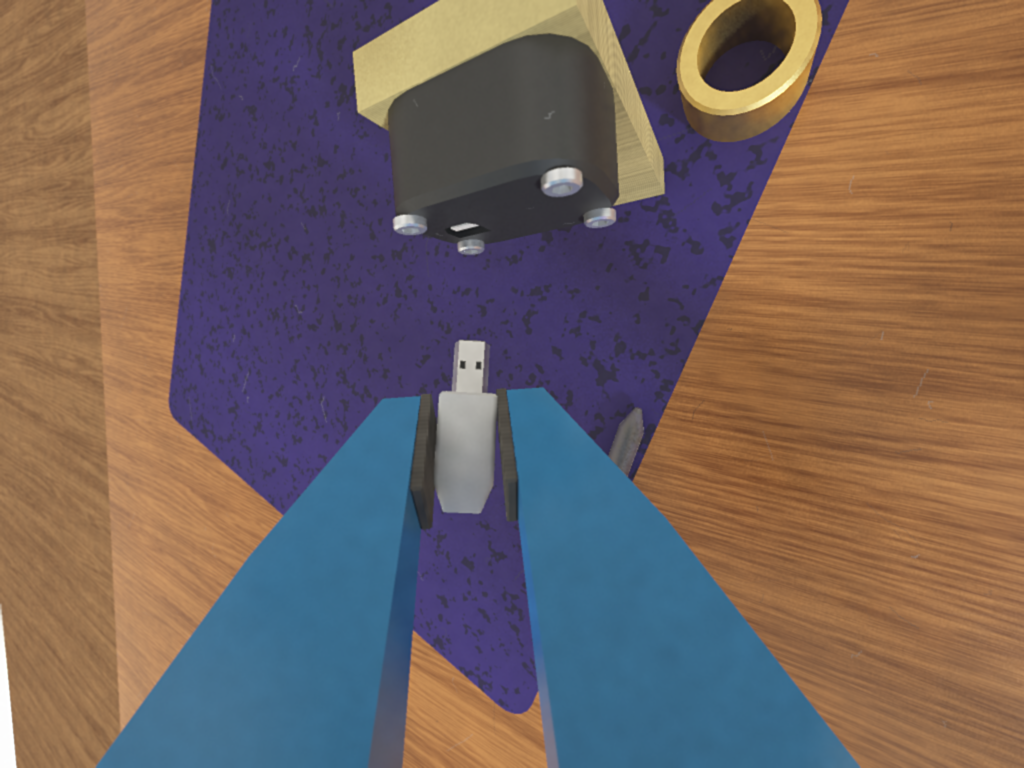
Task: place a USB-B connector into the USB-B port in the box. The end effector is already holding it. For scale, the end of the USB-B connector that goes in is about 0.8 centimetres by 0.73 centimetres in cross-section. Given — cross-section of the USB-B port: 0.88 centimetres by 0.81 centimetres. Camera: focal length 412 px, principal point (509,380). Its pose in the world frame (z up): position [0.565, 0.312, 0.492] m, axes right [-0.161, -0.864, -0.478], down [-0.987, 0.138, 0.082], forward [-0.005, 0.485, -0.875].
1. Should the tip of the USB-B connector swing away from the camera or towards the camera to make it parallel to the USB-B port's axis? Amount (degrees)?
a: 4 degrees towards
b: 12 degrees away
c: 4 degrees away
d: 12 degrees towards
d
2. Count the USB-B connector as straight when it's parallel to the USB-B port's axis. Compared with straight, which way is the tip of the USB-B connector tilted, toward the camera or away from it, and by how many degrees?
Away from the camera, 12°
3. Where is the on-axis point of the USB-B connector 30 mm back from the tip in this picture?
(464,476)
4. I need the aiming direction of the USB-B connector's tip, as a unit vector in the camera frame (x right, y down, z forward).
[0.04, -0.99, 0.17]
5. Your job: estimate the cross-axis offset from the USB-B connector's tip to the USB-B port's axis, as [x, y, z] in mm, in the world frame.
[-0.1, -0.6, 0.4]
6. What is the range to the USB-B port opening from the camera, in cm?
10.0 cm
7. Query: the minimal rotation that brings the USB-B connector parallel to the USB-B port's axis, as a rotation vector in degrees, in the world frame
[-2, -14, -1]
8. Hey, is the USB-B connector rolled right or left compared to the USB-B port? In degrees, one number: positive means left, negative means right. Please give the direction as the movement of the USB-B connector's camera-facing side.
-32
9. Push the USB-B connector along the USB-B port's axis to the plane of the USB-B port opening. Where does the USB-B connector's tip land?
(464,231)
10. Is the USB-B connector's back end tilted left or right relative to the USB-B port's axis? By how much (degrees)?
Left, 7 degrees
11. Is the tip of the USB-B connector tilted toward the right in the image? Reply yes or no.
yes
